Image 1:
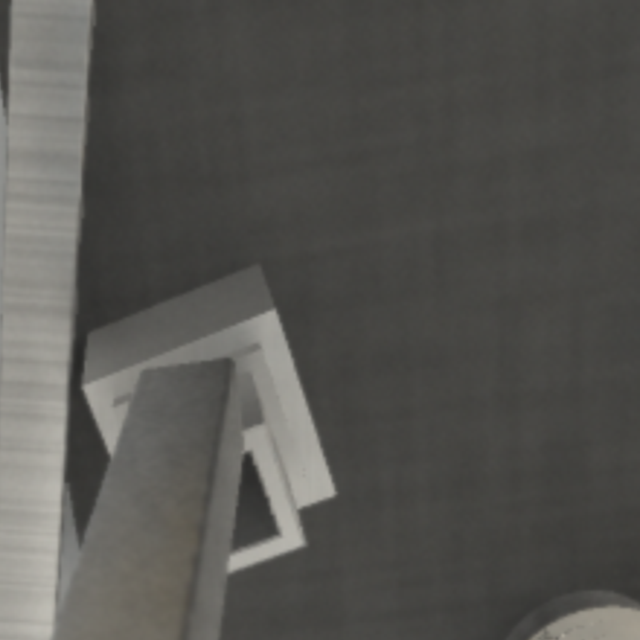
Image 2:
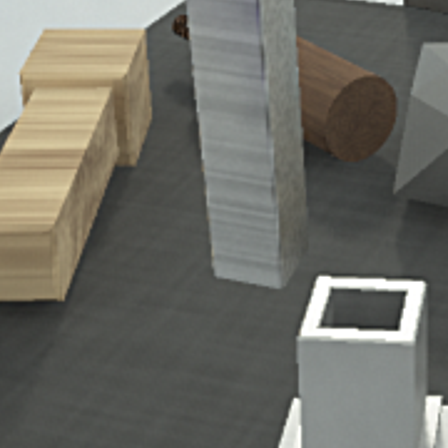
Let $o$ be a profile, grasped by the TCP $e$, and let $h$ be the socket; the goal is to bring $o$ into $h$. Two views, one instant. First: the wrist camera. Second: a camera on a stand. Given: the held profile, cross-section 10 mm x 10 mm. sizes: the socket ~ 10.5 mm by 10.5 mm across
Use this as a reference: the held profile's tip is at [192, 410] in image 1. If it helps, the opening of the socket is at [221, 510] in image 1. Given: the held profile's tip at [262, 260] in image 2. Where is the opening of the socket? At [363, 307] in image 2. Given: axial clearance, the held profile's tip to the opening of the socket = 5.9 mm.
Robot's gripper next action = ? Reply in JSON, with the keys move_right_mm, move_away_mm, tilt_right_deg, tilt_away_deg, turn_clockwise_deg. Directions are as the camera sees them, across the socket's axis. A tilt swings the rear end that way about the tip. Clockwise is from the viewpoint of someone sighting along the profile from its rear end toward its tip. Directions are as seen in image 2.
{"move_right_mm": 13.4, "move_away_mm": -3.8, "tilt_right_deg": 1, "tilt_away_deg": 7, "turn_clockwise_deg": -12}

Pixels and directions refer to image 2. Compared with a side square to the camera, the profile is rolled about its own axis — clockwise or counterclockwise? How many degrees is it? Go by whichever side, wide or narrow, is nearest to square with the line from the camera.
Clockwise, 26.2°
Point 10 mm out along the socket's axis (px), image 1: [226, 544]
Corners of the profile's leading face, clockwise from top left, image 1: [138, 369], [234, 357], [245, 450], [152, 460]
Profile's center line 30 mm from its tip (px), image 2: [246, 68]
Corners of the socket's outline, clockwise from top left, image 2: [331, 286], [406, 289], [397, 330], [318, 327]
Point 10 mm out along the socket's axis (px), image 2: [362, 243]
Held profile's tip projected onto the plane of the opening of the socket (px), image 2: [264, 298]
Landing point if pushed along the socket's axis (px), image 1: [190, 393]
